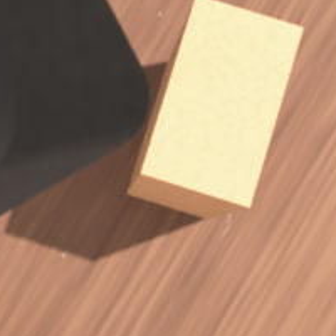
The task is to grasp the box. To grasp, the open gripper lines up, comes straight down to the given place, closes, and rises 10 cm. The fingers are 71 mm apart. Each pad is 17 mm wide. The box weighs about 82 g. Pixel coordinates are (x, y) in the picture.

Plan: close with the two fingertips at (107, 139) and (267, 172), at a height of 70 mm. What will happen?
It's held firmly, and lifts cleanly.
